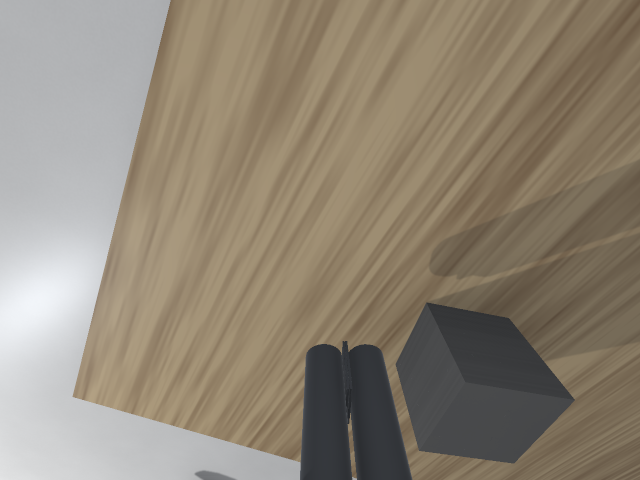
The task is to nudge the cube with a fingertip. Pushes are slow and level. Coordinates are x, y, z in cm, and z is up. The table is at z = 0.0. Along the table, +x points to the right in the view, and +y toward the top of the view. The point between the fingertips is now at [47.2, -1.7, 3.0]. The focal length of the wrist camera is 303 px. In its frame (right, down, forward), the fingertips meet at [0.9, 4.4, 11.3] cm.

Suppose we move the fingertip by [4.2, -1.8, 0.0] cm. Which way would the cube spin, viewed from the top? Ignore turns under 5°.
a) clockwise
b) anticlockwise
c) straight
c

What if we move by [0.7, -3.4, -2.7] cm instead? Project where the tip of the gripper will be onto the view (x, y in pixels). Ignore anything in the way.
[352, 362]
